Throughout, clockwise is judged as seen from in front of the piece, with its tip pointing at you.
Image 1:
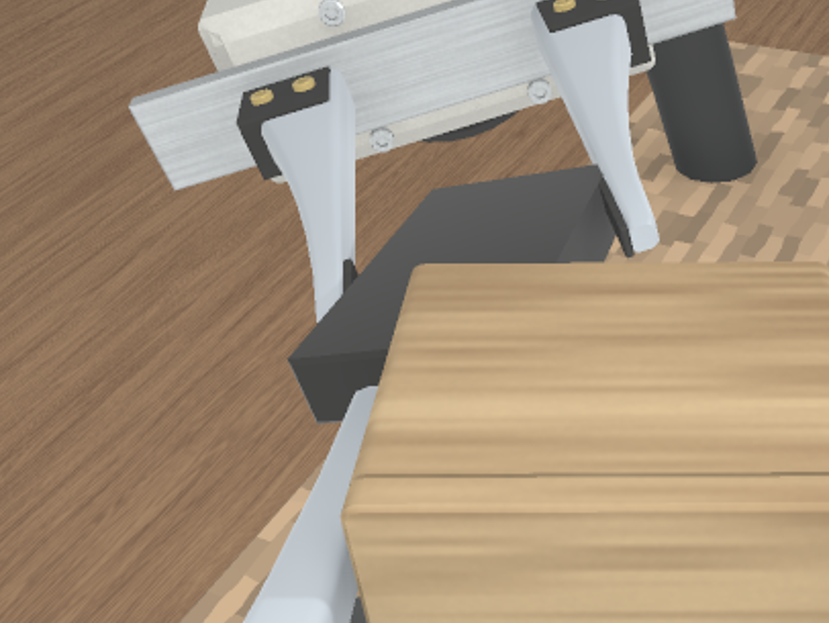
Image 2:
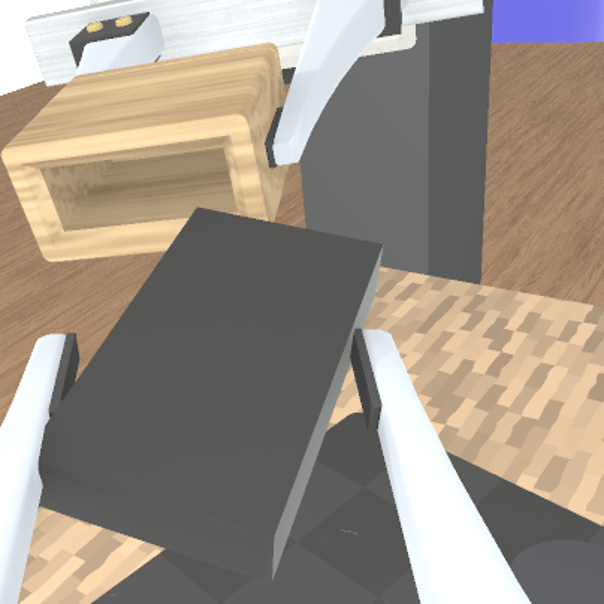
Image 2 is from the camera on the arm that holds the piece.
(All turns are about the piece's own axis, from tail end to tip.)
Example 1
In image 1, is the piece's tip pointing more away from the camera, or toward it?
toward

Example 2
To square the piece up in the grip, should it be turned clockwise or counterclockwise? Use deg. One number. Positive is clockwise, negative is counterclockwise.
-1.4

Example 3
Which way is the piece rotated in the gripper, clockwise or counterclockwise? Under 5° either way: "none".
none
